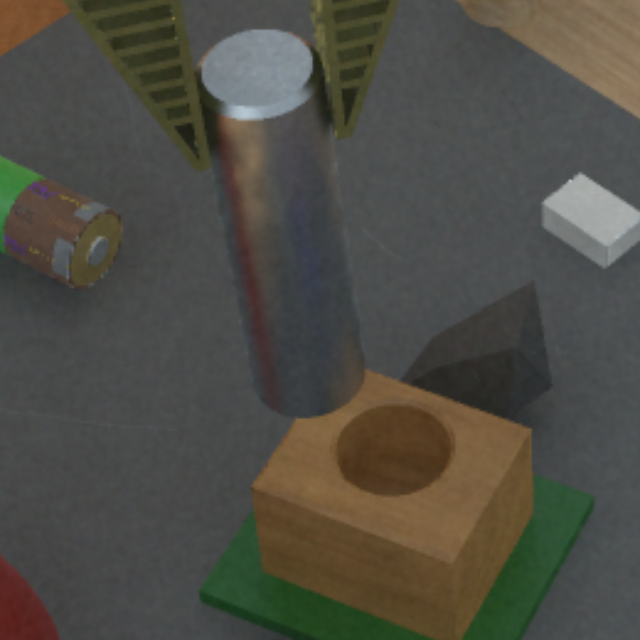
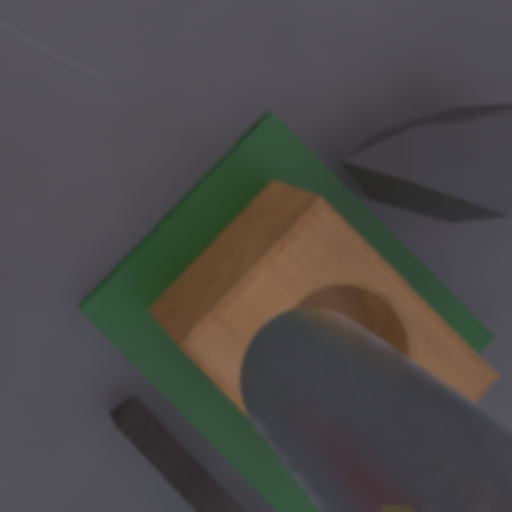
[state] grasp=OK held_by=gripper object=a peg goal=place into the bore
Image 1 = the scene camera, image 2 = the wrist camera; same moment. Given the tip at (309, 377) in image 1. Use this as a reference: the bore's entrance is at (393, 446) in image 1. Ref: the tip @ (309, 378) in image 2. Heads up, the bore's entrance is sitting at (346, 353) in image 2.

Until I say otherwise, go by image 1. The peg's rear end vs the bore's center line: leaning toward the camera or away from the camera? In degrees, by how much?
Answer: 0°

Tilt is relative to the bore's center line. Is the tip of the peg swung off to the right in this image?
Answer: Yes.

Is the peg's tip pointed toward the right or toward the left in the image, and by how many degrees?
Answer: Toward the right, 2°

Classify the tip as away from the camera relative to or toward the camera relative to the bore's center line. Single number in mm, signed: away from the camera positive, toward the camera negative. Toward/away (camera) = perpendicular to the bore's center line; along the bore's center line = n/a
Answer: -1.2

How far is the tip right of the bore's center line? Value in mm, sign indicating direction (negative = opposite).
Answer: -19.6

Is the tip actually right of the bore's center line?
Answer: no
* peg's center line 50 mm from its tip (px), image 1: (287, 244)
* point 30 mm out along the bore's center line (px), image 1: (387, 372)
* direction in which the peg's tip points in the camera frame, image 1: [0.07, 0.69, 0.72]
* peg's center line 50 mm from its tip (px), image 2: (403, 466)
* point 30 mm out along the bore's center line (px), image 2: (399, 391)
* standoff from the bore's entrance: 32.4 mm
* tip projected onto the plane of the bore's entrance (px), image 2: (262, 338)
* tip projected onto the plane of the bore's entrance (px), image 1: (318, 457)

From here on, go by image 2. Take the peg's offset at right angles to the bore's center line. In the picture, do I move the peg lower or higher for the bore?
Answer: Move it lower in the picture.
